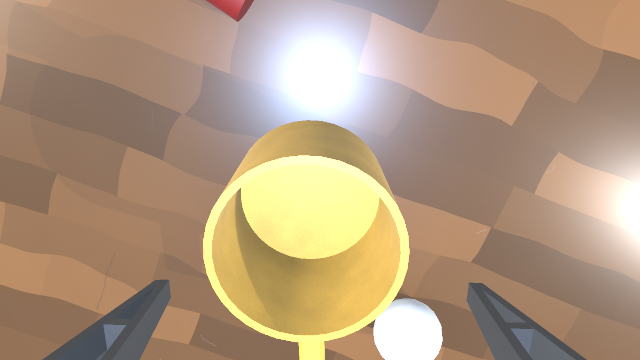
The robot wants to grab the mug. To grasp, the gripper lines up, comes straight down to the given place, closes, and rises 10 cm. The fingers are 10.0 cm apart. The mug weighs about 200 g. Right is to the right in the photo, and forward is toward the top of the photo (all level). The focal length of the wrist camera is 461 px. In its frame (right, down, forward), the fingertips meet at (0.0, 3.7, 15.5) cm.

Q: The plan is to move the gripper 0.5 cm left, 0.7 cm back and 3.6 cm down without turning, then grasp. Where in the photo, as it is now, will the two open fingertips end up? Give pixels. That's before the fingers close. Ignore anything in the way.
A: (187, 257) and (428, 260)

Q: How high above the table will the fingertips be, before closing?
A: 7.1 cm

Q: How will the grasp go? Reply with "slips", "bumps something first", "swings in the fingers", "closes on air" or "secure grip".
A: secure grip

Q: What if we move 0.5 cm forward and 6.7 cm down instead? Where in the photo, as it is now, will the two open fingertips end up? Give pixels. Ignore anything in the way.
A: (213, 204) and (425, 206)

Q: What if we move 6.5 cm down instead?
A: (212, 216) and (424, 218)
